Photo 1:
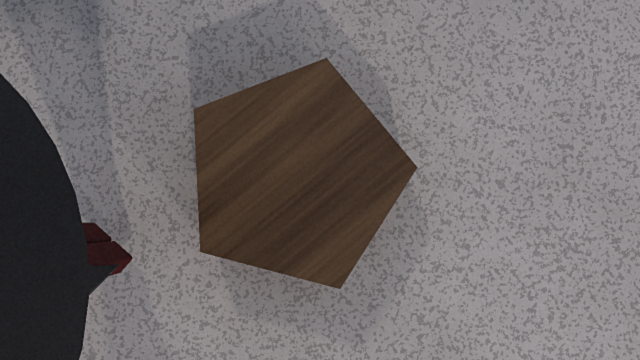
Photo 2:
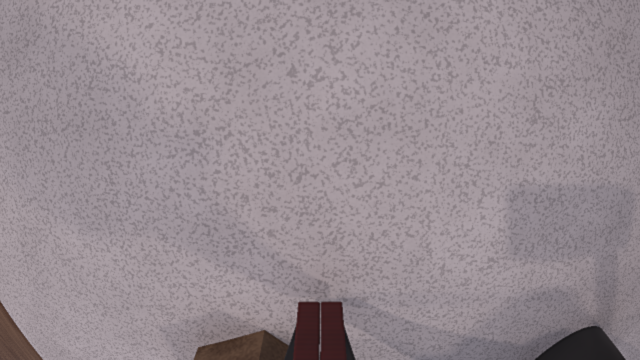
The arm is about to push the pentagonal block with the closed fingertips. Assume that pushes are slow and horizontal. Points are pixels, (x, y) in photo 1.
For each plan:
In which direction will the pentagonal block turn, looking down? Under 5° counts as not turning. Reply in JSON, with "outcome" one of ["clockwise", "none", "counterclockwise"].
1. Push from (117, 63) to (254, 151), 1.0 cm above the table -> {"outcome": "none"}
